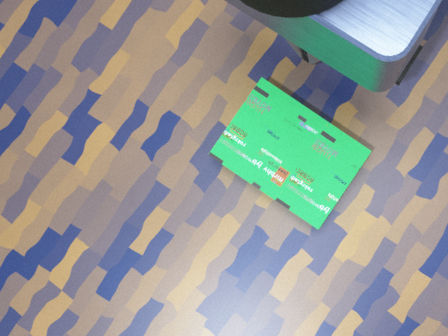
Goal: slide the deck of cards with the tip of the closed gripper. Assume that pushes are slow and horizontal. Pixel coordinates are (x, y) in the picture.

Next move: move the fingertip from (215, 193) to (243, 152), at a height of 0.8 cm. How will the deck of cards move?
It slides, and turns clockwise by about 15° (seen from above).
